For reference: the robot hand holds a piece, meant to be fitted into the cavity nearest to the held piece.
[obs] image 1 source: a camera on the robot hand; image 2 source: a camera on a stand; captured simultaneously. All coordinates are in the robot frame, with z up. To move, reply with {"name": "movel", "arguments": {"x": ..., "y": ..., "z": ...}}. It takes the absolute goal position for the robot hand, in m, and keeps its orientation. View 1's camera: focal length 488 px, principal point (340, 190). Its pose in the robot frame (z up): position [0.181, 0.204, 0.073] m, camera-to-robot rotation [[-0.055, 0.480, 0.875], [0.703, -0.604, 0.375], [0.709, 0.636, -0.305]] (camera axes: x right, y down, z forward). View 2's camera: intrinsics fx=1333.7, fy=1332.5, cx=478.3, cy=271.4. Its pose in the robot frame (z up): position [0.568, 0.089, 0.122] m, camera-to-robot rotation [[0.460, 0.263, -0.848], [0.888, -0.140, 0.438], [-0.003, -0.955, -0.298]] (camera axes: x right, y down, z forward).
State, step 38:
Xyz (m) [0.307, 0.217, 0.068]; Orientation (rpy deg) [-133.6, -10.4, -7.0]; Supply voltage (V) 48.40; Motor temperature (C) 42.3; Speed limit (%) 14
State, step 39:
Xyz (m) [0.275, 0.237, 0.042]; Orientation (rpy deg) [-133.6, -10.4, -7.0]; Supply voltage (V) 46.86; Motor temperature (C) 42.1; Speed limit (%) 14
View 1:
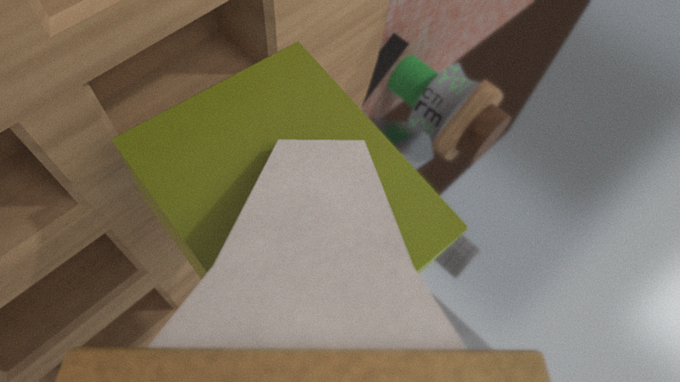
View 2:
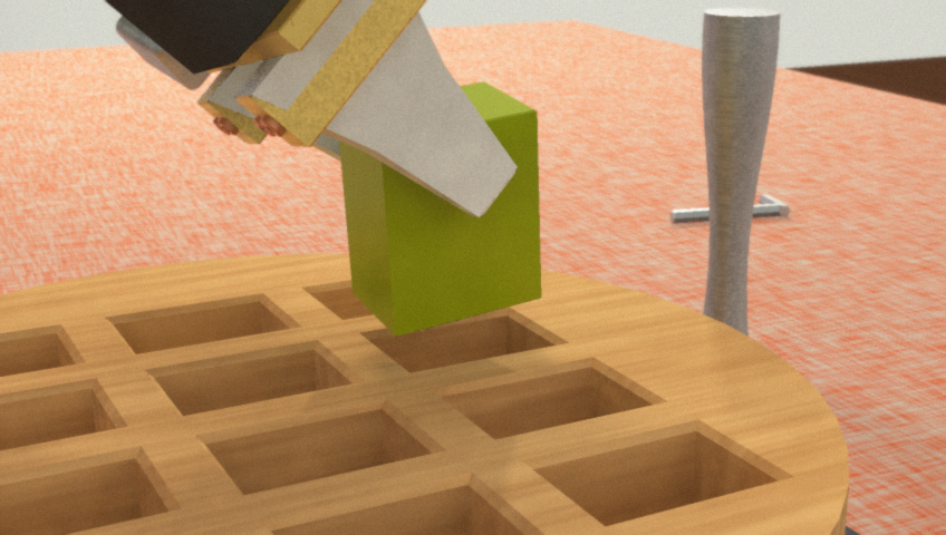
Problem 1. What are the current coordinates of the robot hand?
[0.275, 0.237, 0.042]
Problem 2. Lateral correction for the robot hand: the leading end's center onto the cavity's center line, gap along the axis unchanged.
{"name": "movel", "arguments": {"x": 0.275, "y": 0.242, "z": 0.042}}
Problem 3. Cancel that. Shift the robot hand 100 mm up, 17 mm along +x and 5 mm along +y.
{"name": "movel", "arguments": {"x": 0.292, "y": 0.242, "z": 0.142}}
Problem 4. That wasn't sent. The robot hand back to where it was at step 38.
{"name": "movel", "arguments": {"x": 0.307, "y": 0.217, "z": 0.068}}
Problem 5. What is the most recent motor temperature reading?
42.1 C
